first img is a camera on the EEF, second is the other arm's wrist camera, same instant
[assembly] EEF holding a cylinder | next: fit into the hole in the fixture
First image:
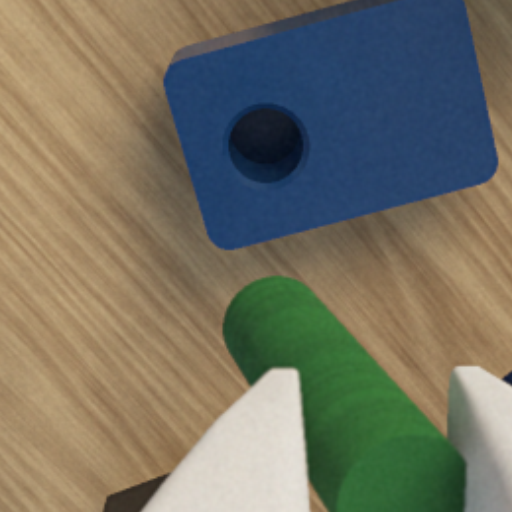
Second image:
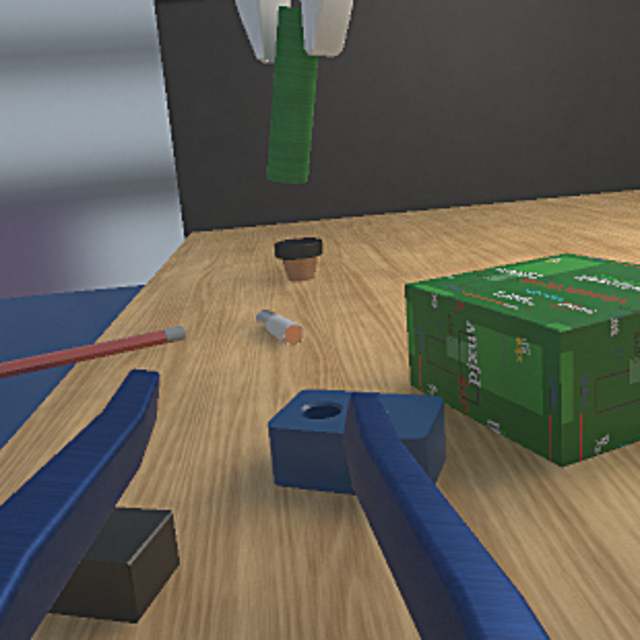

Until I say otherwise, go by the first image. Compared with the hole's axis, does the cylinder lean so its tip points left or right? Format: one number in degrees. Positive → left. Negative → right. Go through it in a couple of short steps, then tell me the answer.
Tip at [273, 325]
50 mm back along its center line: [386, 474]
If it were straight, that would be at [280, 478]
The difference has a component of 106.6 px right
At about 9.62 px/mm, that's 106.6 / 9.62 = 11.1 mm
Its rear end leans asin(11.1 / 50) = 13° that way, so its tip points left
=> 13

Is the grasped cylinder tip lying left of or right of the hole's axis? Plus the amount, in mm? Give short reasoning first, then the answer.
Tip at [273, 325], hole at [265, 147]
Gap along the axis ≈ 91.2 mm
Pushed straight in, it lands at [267, 185]
Its miss has a component of 1.1 px right
Scale that way ≈ 4.93 px/mm
Offset = 1.1 / 4.93 = 0.2 mm
=> right, 0.2 mm

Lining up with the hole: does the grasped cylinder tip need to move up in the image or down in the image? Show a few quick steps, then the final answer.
Tip at [273, 325], hole at [265, 147]
Gap along the axis ≈ 91.2 mm
Pushed straight in, it lands at [267, 185]
Its miss has a component of 37.8 px down in the image
Scale that way ≈ 4.88 px/mm
Offset = 37.8 / 4.88 = 7.7 mm
=> up

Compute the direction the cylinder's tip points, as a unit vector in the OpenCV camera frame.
[-0.25, -0.34, 0.91]

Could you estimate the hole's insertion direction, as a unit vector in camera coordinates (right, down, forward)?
[-0.03, -0.34, 0.94]

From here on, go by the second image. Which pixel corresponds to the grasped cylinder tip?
[287, 178]

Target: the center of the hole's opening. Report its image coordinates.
[321, 410]

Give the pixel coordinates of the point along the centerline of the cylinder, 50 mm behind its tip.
[298, 29]

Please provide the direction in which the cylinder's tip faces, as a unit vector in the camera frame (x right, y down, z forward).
[-0.09, 0.93, 0.35]

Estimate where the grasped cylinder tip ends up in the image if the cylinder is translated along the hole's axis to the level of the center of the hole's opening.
[310, 417]

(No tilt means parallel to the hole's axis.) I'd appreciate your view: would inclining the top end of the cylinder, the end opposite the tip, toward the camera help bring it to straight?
No

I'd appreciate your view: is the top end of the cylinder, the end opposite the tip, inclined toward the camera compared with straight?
Yes
